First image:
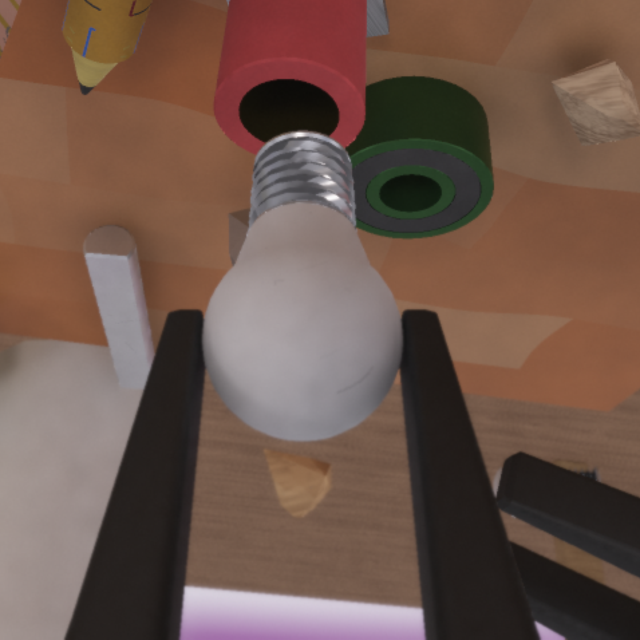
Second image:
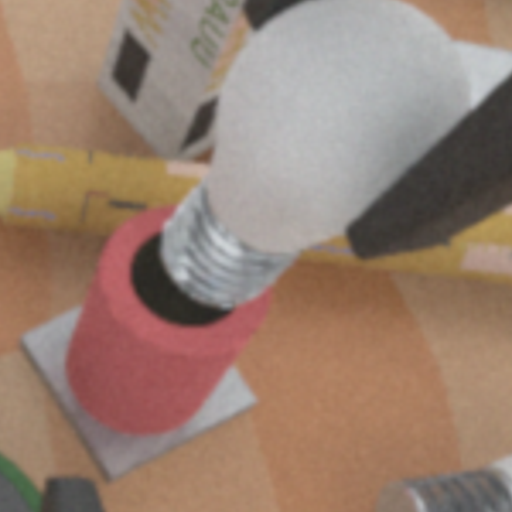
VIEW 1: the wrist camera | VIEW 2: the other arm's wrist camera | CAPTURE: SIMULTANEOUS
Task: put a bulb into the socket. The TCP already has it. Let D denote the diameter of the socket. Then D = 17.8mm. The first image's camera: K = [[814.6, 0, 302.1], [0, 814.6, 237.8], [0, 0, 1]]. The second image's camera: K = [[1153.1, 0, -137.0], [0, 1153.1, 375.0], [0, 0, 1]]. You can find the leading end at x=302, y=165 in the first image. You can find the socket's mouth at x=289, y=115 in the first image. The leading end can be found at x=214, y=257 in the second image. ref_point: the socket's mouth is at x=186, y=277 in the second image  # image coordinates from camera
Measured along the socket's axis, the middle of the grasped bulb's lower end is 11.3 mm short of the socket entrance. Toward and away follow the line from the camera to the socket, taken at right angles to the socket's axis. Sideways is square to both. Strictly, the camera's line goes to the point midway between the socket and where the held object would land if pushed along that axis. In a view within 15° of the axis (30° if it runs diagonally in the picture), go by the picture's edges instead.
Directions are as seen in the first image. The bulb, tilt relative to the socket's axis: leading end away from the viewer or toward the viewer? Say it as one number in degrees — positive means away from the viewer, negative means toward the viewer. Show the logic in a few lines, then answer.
Leading end at x=302, y=165
30 mm back along its center line: x=302, y=309
If it were straight, that would be at x=291, y=324
The difference has a component of 13.6 px toward the viewer
At about 3.28 px/mm, that's 13.6 / 3.28 = 4.1 mm
Its tail end leans asin(4.1 / 30) = 8° that way, so its leading end points away from the viewer
So: 8

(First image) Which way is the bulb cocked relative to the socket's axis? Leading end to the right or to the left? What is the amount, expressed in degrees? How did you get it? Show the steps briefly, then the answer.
Leading end at x=302, y=165
30 mm back along its center line: x=302, y=309
If it were straight, that would be at x=291, y=324
The difference has a component of 9.3 px to the right
At about 6.87 px/mm, that's 9.3 / 6.87 = 1.4 mm
Its tail end leans asin(1.4 / 30) = 3° that way, so its leading end points to the left
So: 3 degrees left

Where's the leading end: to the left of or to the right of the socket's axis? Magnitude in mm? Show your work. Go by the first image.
Leading end at x=302, y=165, socket at x=289, y=115
Gap along the axis ≈ 11.3 mm
Pushed straight in, it lands at x=306, y=115
Its miss has a component of 17.0 px to the right
Scale that way ≈ 5.69 px/mm
Offset = 17.0 / 5.69 = 3.0 mm
So: 3.0 mm right
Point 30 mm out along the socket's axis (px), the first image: x=276, y=258
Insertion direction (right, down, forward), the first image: [0.05, -0.83, 0.56]
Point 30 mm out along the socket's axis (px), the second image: x=244, y=168
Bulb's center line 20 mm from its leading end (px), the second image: x=279, y=184
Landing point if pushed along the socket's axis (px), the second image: x=193, y=293
